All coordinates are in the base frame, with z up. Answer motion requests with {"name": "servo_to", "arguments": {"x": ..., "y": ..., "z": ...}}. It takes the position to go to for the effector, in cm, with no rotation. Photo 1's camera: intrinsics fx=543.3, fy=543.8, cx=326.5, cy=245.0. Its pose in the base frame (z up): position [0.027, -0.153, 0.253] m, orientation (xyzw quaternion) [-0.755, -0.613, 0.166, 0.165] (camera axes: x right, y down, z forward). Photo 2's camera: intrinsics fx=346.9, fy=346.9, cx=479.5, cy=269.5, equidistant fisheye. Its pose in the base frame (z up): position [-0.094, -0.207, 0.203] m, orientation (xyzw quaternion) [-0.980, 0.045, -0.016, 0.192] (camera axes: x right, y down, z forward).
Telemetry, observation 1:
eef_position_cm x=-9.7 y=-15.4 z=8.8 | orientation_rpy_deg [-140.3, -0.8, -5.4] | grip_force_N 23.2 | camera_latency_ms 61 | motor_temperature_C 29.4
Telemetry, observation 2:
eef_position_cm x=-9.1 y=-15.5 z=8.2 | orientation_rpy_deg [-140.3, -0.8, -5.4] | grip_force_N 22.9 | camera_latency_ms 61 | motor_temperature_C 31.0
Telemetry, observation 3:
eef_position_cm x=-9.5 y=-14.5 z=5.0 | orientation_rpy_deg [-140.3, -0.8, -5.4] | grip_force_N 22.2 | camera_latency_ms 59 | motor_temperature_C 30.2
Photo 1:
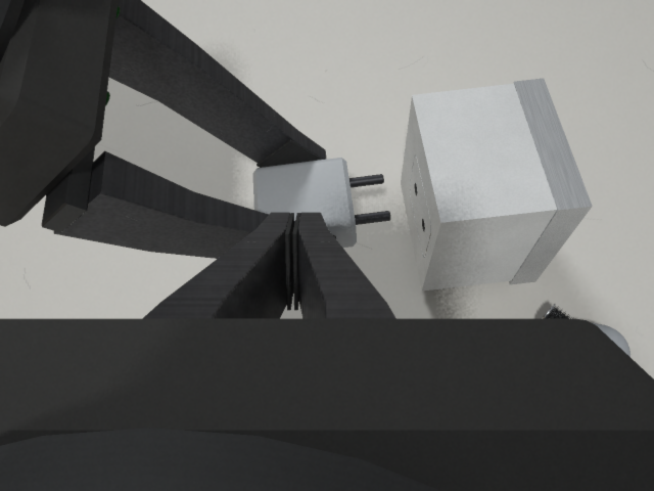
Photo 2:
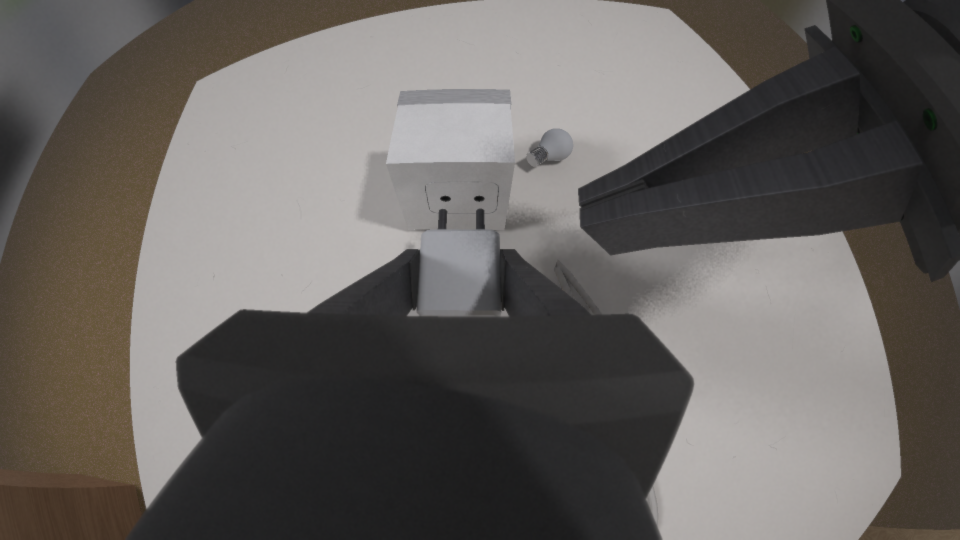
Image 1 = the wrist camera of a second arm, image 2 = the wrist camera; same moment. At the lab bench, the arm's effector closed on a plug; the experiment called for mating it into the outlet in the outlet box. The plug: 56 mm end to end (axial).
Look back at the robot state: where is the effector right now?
x=-9.5 y=-14.5 z=5.0

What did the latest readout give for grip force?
22.2 N

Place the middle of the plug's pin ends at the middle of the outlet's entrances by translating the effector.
{"name": "servo_to", "arguments": {"x": -9.4, "y": -12.9, "z": 3.7}}

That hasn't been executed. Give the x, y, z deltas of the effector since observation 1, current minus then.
x=0.2 y=0.9 z=-3.8

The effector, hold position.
{"name": "servo_to", "arguments": {"x": -9.5, "y": -14.5, "z": 5.0}}
